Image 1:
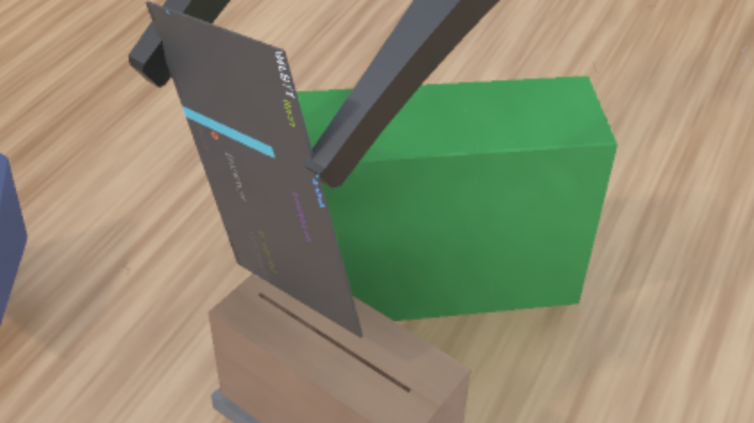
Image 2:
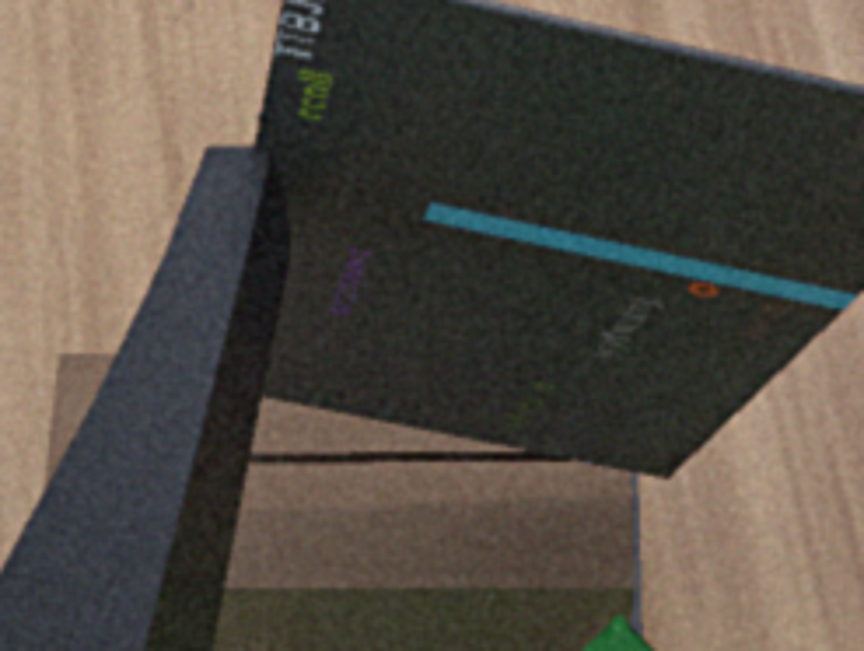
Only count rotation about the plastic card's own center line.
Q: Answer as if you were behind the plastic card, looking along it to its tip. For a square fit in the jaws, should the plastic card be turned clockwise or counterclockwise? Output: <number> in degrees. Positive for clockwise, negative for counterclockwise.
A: -7
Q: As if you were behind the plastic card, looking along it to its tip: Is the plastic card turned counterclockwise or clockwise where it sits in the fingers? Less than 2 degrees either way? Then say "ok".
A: clockwise
